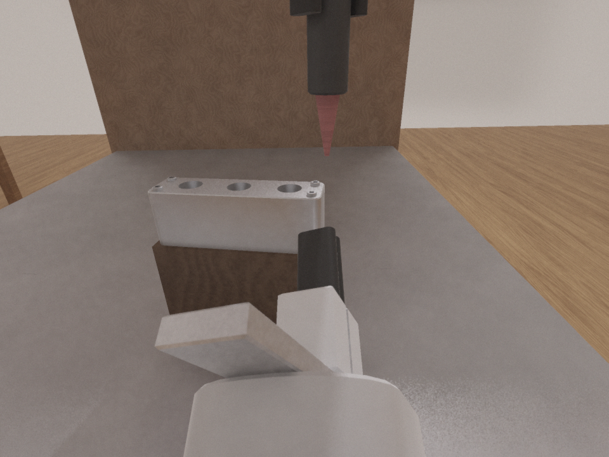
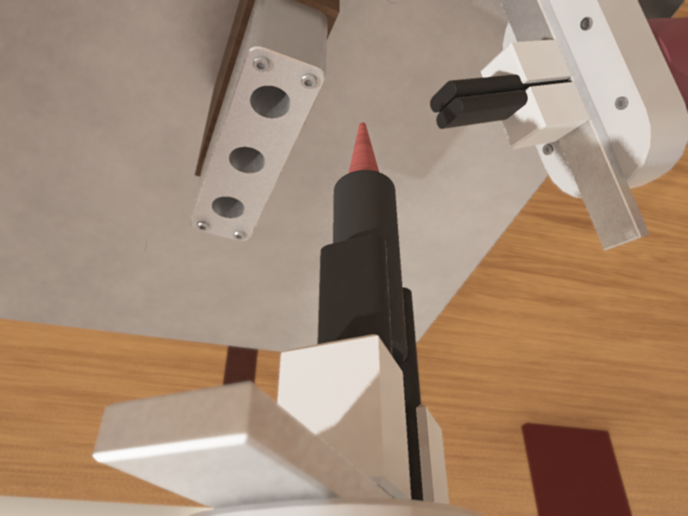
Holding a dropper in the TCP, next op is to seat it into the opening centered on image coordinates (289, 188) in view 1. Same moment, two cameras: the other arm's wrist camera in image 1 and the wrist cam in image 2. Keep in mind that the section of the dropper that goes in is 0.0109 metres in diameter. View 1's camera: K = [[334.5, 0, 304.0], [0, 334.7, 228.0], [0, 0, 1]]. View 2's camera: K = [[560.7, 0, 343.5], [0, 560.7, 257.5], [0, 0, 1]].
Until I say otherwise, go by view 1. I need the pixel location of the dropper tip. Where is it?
(326,155)

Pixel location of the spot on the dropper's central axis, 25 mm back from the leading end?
(327,99)

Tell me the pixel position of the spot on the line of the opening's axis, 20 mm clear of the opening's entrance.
(288,154)

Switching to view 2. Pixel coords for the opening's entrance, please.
(270,102)

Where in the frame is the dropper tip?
(362,125)

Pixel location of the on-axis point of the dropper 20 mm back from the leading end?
(363,171)

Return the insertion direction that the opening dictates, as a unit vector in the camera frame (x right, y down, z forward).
[0.00, -0.81, 0.59]

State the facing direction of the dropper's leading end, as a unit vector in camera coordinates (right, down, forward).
[0.00, -0.81, 0.59]

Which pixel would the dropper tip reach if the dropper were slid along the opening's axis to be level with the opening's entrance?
(360,73)

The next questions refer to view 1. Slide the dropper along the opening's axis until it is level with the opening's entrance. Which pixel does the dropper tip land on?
(326,206)

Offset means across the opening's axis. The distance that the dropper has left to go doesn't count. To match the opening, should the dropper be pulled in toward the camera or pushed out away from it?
Pushed out

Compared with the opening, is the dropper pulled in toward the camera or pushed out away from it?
Pulled in

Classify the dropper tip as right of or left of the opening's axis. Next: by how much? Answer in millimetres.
20 mm right

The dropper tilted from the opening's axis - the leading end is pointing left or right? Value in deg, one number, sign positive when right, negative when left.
0

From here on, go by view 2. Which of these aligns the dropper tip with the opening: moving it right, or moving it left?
left

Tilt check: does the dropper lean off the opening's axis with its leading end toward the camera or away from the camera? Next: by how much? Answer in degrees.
0 degrees
